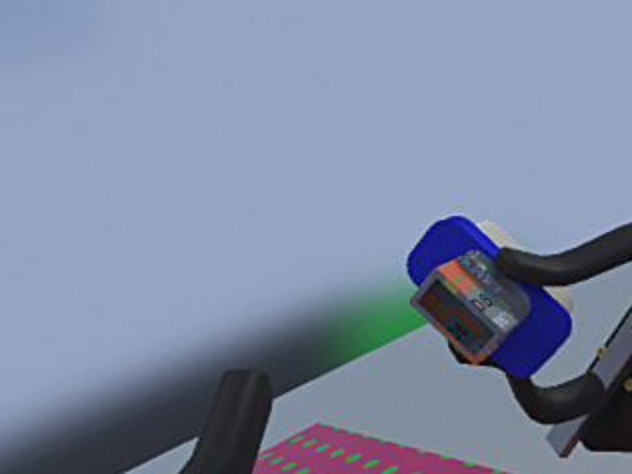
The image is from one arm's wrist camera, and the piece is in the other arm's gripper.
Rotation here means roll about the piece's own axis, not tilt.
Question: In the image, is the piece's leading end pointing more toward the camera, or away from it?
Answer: Toward
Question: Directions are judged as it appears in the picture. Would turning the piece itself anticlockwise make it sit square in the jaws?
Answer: Yes
